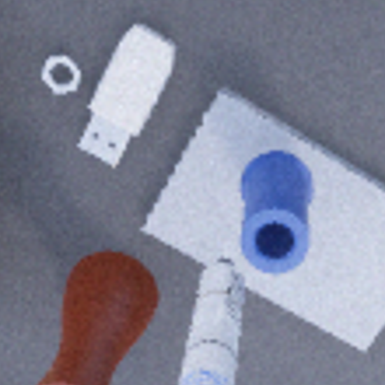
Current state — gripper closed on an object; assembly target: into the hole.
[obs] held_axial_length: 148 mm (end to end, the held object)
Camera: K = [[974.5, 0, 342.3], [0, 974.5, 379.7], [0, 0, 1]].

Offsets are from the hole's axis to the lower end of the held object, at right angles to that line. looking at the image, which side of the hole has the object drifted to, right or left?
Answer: left

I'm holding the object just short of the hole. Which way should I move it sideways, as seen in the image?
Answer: Right.

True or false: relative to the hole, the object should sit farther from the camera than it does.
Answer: True

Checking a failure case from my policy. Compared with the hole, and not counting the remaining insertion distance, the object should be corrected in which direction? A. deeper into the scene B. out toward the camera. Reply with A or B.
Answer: A
